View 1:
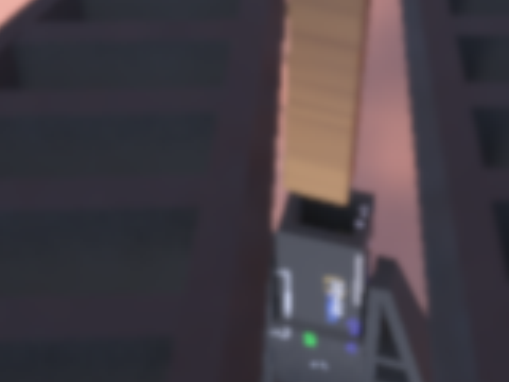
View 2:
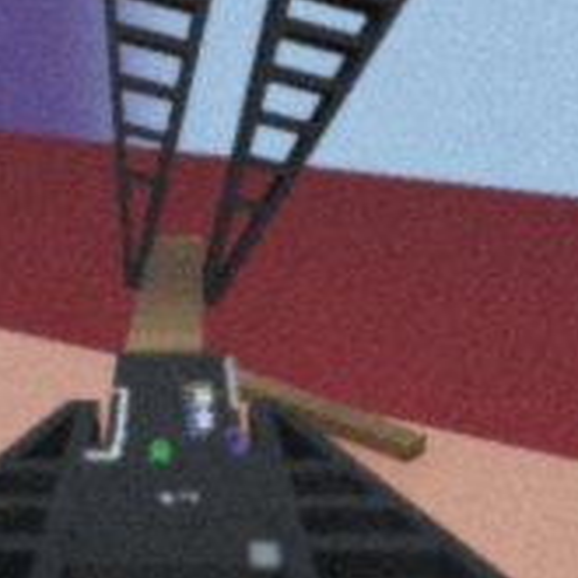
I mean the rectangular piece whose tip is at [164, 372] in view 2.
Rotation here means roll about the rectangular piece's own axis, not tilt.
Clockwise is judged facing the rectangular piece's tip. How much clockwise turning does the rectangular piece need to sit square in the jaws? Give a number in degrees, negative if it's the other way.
15
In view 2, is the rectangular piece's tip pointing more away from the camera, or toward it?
Toward
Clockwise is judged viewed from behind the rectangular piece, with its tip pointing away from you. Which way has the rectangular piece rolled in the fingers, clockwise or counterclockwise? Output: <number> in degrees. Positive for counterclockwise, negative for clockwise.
-15
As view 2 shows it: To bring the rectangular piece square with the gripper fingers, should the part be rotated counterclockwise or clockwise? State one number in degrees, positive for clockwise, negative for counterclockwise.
15
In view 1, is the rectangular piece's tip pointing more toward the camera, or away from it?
Away
